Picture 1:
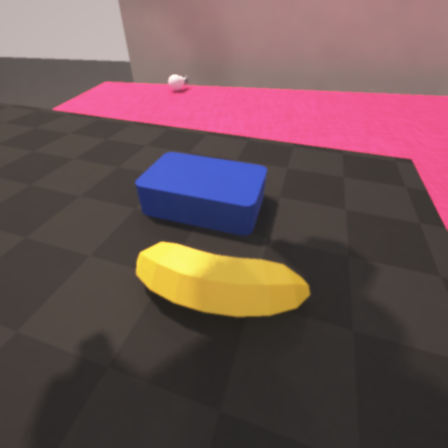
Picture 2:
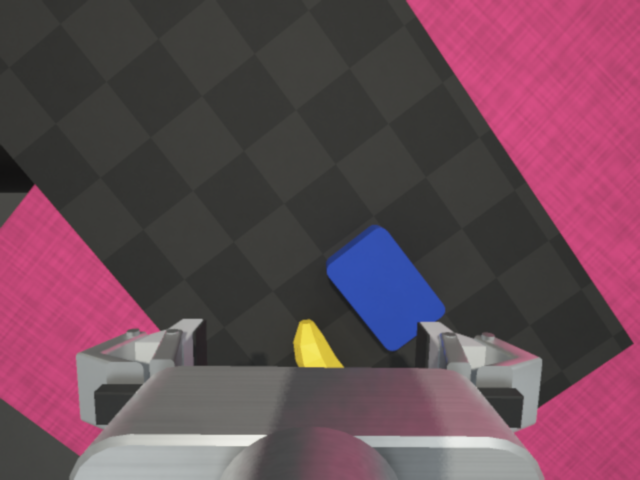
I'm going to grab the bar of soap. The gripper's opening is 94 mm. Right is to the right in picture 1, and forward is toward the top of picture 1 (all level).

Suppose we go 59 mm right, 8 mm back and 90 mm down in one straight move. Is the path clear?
Yes
